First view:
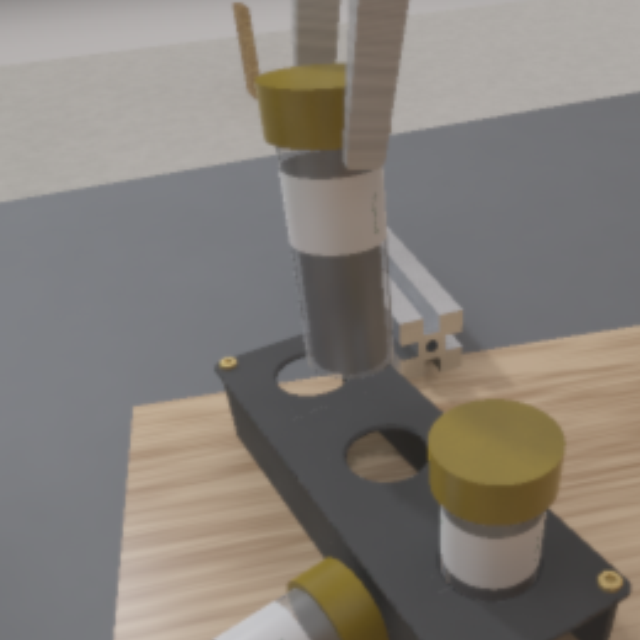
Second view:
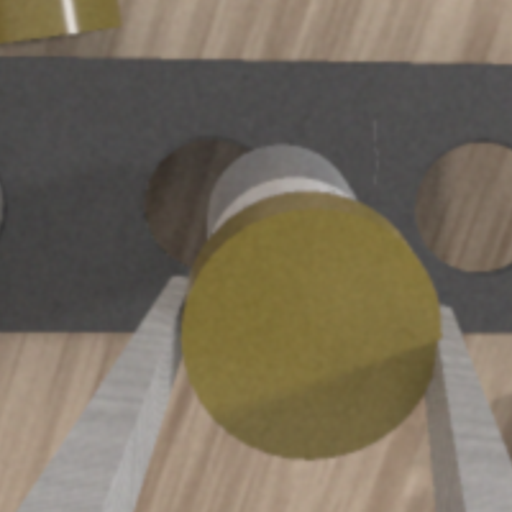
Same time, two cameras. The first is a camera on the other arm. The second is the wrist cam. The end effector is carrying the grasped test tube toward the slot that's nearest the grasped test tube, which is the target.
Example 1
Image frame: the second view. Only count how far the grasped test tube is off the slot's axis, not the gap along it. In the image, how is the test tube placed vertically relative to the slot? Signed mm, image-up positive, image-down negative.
+2.6 mm
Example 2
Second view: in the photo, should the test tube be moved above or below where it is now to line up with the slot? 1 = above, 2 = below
2
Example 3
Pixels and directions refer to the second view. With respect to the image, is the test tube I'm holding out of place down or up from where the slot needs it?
up
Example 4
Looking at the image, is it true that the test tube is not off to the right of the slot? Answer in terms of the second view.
No
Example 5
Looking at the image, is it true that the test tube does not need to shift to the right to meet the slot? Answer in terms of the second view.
Yes
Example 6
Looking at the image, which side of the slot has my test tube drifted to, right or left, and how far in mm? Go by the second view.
Right, 15.0 mm
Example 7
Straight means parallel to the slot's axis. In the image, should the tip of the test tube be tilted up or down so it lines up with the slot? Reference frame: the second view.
down
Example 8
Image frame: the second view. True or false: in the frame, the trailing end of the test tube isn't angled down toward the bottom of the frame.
False
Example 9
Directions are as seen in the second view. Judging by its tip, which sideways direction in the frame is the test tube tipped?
Left
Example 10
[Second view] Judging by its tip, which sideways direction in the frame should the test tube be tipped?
Right
